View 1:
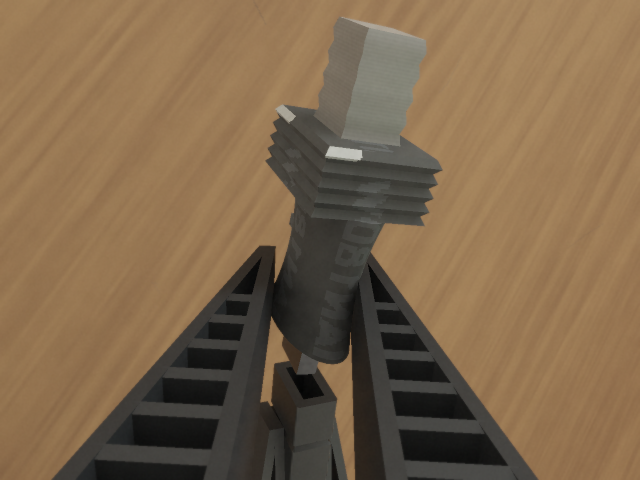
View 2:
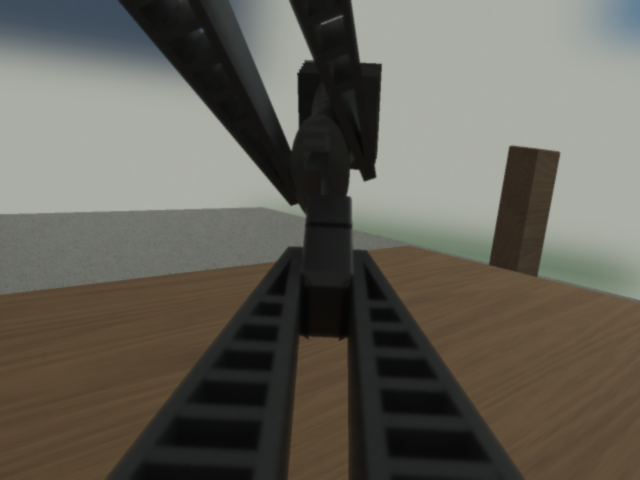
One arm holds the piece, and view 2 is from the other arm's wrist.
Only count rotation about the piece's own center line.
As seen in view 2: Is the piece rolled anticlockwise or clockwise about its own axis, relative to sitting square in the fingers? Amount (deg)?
21 degrees clockwise
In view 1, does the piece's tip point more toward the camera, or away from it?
Away
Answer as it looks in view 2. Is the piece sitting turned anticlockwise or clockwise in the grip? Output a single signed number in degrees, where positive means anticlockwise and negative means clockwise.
-21
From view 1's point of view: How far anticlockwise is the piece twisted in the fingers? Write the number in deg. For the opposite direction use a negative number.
21
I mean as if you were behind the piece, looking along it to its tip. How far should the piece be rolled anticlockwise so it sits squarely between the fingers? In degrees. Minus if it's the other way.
-21
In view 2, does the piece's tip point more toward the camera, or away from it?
Toward
